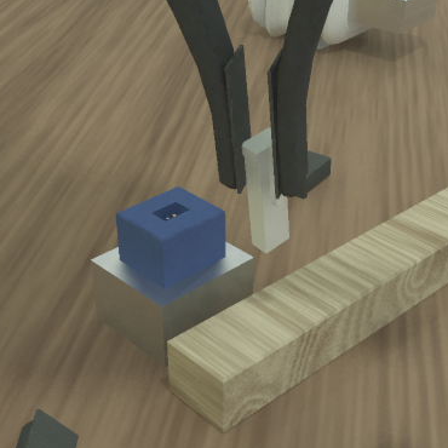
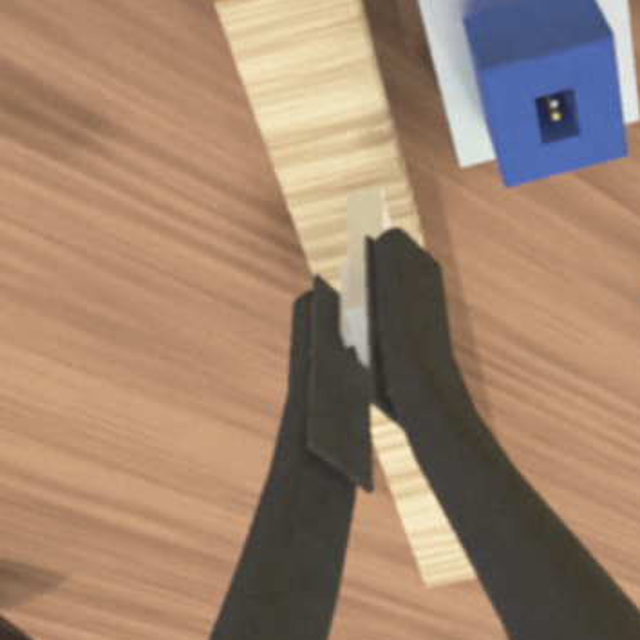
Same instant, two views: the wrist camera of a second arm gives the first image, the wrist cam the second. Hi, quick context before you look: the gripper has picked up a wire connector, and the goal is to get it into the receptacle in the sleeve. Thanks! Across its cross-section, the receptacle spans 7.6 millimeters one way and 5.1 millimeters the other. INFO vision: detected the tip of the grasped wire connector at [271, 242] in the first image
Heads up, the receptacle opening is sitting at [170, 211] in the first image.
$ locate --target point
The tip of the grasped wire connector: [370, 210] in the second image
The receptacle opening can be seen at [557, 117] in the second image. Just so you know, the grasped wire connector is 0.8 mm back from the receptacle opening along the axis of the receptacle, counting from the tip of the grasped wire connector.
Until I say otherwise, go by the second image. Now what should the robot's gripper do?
Swing the wire connector's tail end 2° right and 9° farther from the camera, pivoting on its tip. Roll it 2° counterclockwise, as seen from its tail end. Shift the wire connector 26 mm right and 6 mm closer to the camera. Then slide it straight in.
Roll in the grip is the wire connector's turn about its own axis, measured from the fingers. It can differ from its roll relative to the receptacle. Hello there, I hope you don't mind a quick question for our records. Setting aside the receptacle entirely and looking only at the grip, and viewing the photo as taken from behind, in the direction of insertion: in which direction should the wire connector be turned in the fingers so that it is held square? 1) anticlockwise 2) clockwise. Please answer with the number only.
1
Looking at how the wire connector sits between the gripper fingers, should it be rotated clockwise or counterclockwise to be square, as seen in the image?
Counterclockwise
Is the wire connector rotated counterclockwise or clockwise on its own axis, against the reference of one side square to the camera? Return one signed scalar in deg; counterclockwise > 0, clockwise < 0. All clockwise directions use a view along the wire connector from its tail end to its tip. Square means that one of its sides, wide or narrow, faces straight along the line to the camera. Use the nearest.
11
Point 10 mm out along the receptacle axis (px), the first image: [169, 173]
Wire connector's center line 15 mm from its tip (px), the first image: [267, 187]
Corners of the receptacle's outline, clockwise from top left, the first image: [151, 213], [176, 201], [190, 209], [165, 221]
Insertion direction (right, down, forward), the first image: [-0.03, 0.84, 0.53]
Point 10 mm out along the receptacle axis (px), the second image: [577, 164]
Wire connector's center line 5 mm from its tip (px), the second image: [371, 230]
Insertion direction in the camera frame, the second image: [-0.11, -0.66, 0.74]
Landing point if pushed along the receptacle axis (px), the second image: [369, 207]
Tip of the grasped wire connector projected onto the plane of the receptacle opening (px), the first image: [270, 245]
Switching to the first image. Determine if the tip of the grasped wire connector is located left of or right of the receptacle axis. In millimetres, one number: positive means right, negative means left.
23
